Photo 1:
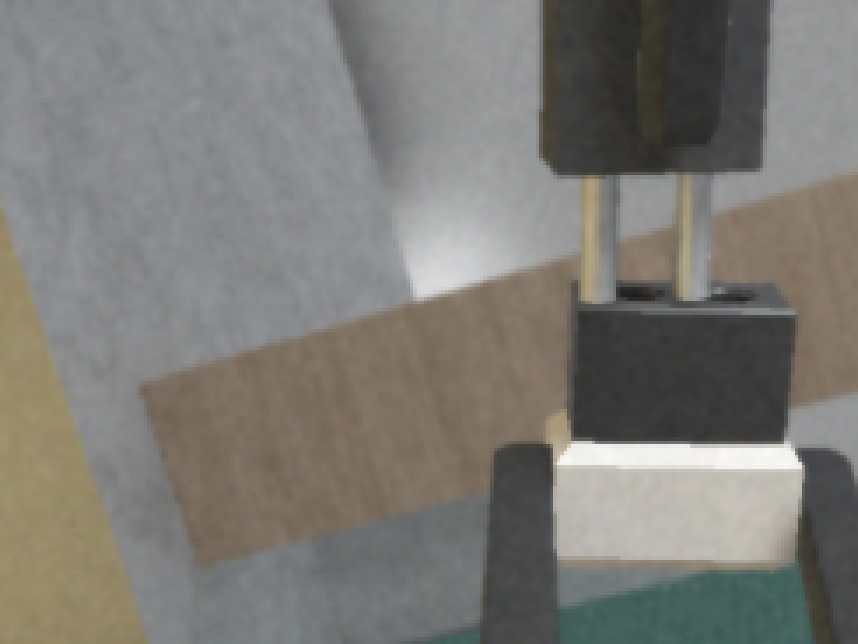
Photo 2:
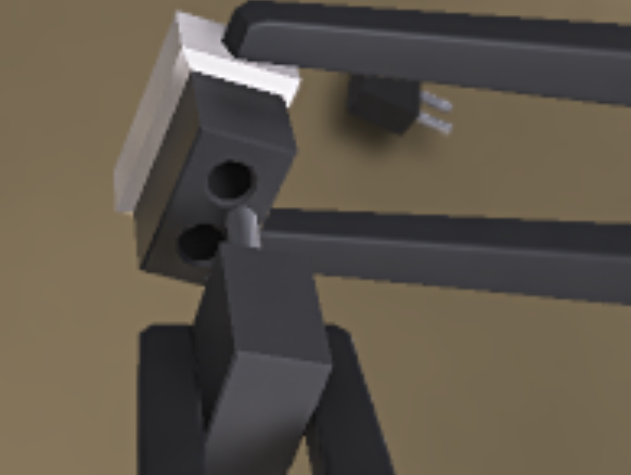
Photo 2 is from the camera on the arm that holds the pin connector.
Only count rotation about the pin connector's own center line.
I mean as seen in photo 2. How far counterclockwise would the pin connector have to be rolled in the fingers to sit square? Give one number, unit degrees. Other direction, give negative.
11
